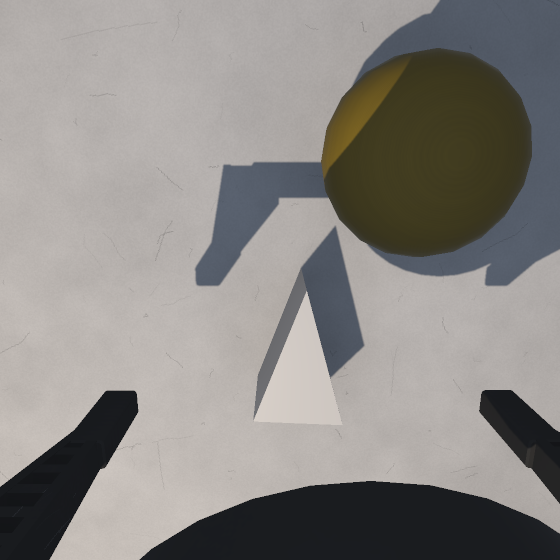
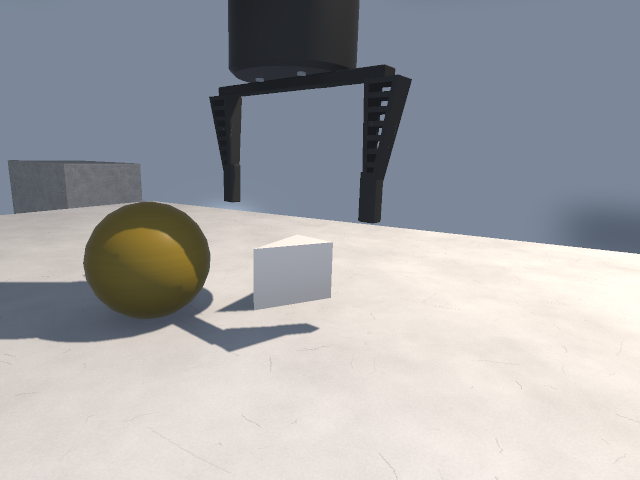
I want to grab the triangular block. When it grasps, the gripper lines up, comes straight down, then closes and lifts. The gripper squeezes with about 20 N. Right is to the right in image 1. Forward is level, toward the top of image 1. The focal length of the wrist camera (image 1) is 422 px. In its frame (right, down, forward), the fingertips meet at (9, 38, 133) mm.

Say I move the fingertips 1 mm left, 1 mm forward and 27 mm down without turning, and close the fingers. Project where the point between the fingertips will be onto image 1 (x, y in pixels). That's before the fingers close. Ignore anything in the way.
(301, 362)

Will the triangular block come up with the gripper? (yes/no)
yes

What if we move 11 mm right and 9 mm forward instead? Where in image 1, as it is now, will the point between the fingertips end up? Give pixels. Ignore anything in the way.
(344, 374)

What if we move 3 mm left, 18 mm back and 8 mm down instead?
(298, 435)

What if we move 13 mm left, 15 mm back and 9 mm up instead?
(267, 460)
